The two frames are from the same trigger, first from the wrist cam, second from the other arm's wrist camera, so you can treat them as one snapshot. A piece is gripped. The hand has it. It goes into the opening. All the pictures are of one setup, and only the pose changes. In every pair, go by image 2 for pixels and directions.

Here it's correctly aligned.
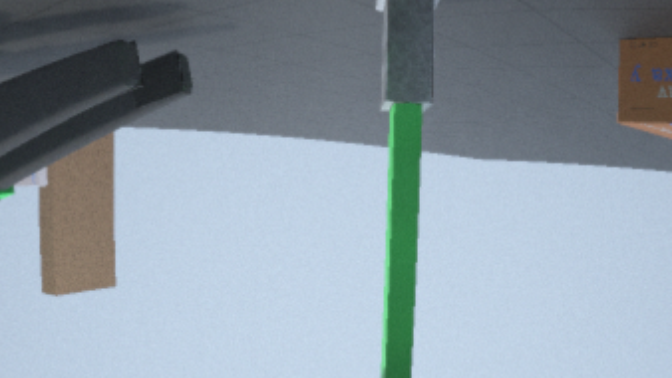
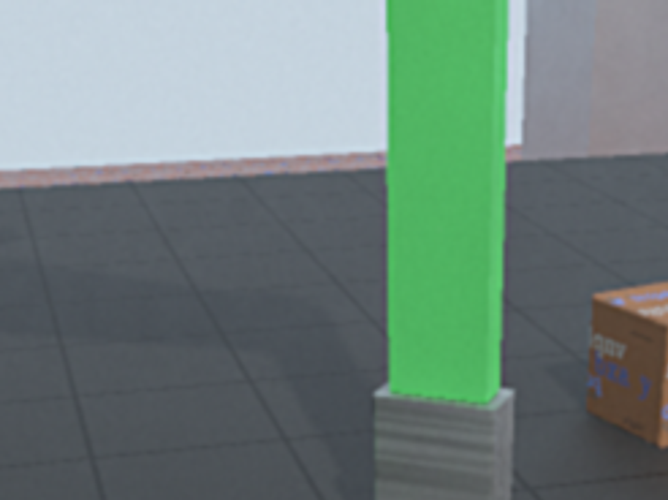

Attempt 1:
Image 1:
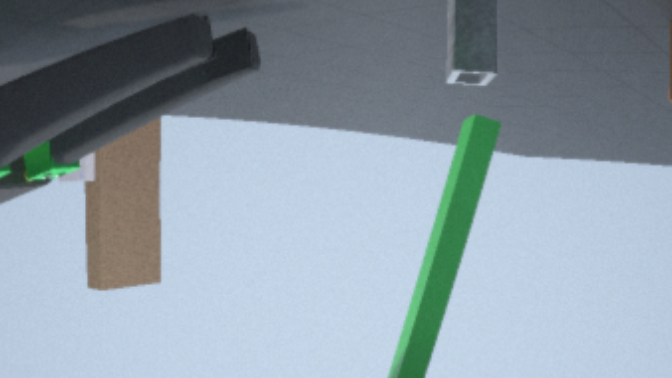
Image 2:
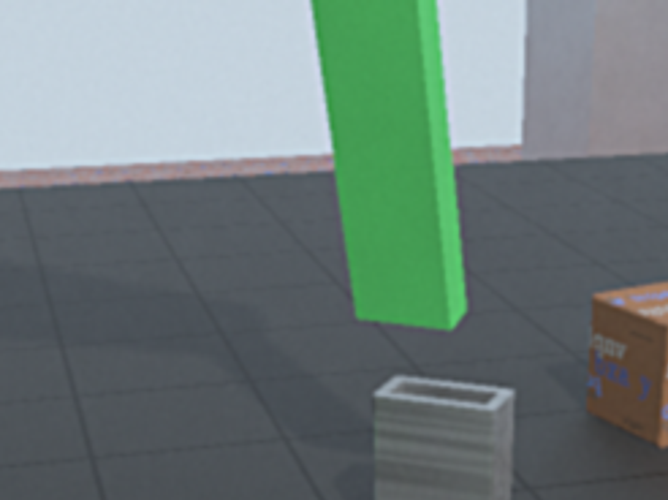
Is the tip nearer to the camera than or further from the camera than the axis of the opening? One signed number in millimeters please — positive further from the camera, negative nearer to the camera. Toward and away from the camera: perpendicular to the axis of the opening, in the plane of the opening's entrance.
4.6
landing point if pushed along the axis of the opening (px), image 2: [411, 383]

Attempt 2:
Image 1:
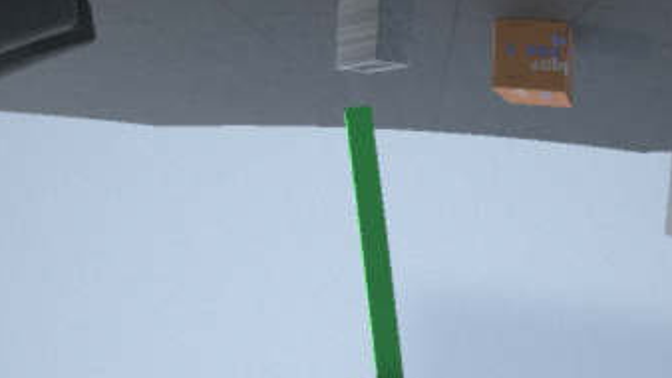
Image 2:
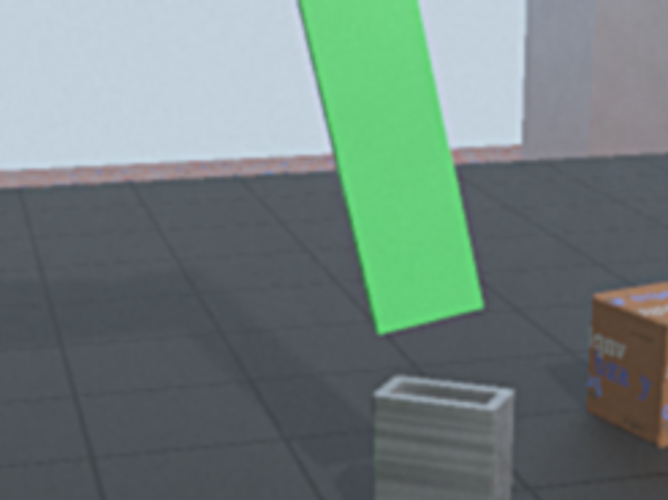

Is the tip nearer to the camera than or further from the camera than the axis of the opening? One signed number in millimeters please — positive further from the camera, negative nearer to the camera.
-4.0
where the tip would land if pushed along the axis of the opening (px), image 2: [427, 400]

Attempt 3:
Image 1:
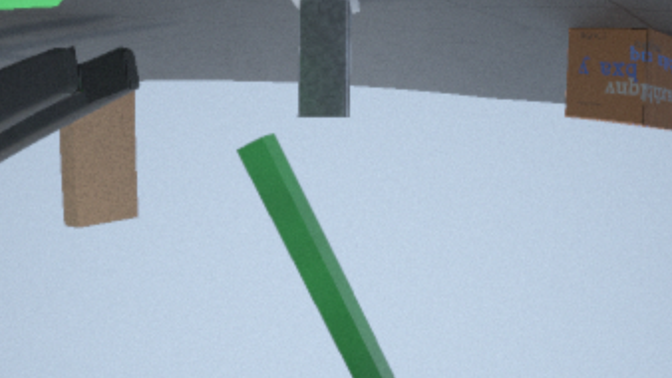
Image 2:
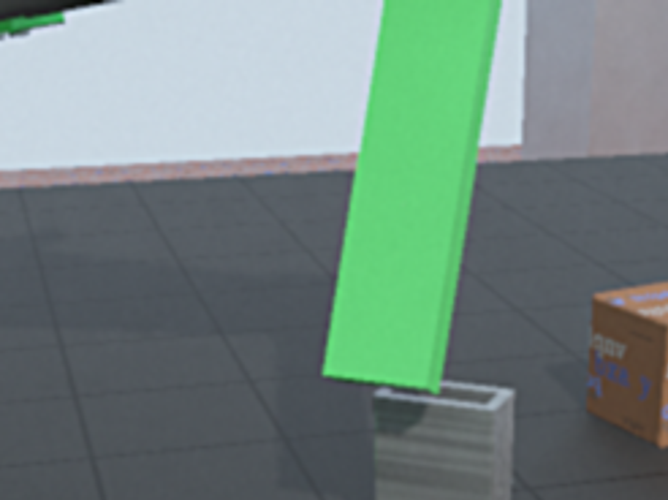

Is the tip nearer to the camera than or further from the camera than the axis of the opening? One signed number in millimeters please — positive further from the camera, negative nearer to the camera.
-13.1
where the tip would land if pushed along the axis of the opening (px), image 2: [381, 419]
